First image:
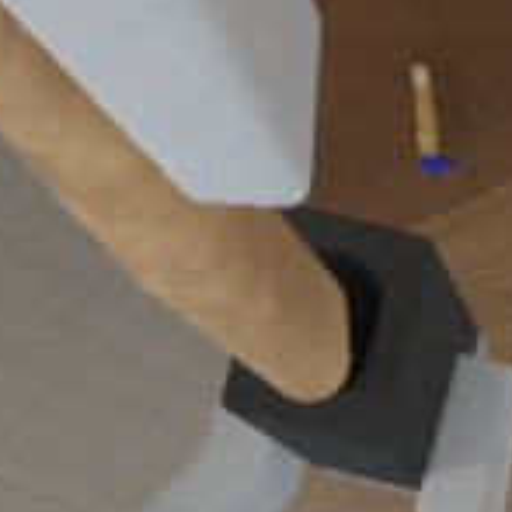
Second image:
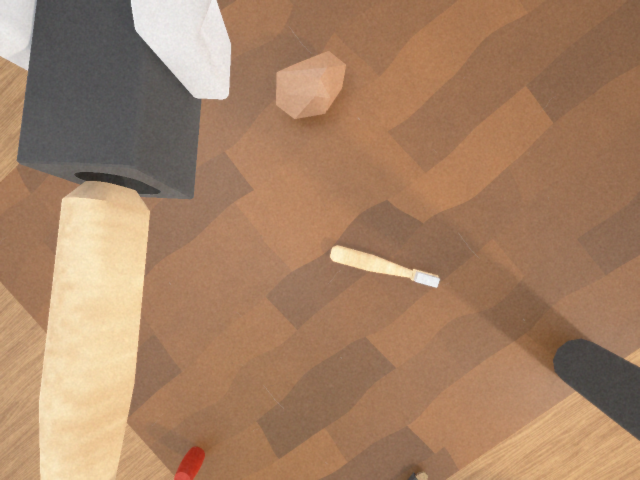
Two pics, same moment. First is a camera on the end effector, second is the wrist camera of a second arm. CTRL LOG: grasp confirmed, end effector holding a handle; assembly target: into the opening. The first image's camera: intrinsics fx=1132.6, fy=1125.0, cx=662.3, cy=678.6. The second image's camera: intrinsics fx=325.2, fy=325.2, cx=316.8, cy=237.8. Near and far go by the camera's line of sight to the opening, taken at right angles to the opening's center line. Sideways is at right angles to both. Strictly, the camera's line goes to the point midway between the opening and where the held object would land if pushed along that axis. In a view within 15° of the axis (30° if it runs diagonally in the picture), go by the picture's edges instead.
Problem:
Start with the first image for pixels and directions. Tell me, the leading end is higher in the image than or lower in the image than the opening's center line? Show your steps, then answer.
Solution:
Leading end at (316, 344), opening at (326, 323)
Gap along the axis ≈ 1.4 mm
Pushed straight in, it lands at (319, 347)
Its miss has a component of 24.2 px down in the image
Scale that way ≈ 7.65 px/mm
Offset = 24.2 / 7.65 = 3.2 mm
=> Lower

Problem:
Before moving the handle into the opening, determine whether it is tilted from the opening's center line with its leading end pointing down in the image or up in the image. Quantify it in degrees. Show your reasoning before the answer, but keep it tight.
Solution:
Leading end at (316, 344)
50 mm back along its center line: (130, 163)
If it were straight, that would be at (130, 163)
The difference has a component of 0.0 px up in the image
At about 11.76 px/mm, that's 0.0 / 11.76 = 0.0 mm
Its rear end leans asin(0.0 / 50) = 0° that way
=> 0°

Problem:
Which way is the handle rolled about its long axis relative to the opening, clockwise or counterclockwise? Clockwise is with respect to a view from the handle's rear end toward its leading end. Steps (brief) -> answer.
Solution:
Across its leading end, its midline runs from (292, 345) to (340, 342)
Matched to the opening, that would run from (292, 338) to (339, 349)
So it's rolled about 18° counterclockwise
=> Counterclockwise

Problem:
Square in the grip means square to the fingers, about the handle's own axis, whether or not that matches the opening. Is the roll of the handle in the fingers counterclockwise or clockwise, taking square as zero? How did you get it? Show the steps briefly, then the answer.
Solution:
Across its leading end, its midline runs from (292, 345) to (340, 342)
Square in the fingers, that would run from (292, 342) to (340, 345)
So it's rolled about 8° counterclockwise
=> Counterclockwise
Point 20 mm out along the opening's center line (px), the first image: (272, 265)
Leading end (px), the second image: (111, 187)
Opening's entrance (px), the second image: (121, 184)
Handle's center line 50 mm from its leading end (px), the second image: (86, 435)
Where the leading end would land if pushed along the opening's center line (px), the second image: (112, 180)
